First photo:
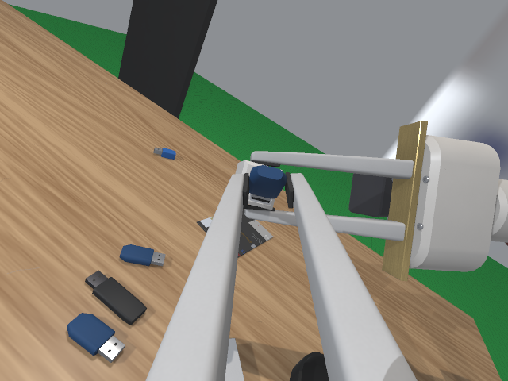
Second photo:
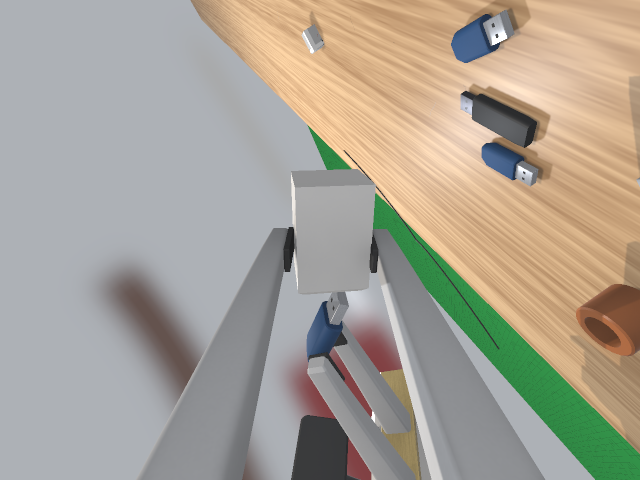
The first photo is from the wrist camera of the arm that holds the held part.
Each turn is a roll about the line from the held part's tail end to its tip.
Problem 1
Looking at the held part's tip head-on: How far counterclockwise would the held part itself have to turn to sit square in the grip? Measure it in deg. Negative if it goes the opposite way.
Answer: -13
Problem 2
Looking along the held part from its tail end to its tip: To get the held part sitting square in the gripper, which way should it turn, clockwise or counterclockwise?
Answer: counterclockwise
